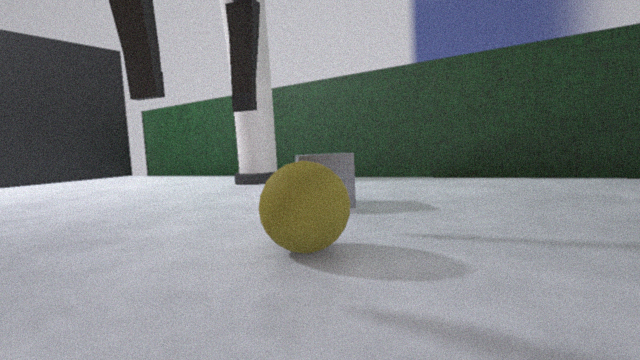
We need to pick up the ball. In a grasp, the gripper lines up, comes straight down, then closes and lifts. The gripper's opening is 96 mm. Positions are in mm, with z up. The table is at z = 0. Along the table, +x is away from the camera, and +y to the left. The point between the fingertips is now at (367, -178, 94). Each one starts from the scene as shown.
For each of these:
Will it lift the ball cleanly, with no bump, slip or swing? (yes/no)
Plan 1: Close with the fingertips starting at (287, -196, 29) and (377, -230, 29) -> no
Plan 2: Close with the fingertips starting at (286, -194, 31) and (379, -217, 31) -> no
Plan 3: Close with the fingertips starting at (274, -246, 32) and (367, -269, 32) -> yes
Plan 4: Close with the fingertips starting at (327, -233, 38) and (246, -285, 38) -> no
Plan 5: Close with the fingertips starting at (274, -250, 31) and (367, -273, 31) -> yes
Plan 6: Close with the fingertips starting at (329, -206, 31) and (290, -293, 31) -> yes
